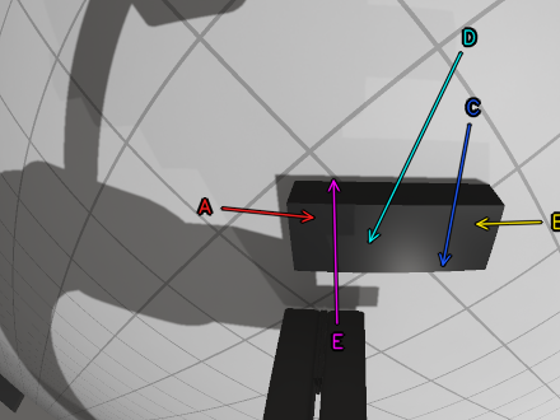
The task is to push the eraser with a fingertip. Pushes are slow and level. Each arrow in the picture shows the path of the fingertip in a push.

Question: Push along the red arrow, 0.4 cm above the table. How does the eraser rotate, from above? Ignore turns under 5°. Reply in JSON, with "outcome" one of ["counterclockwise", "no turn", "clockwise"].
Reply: {"outcome": "no turn"}
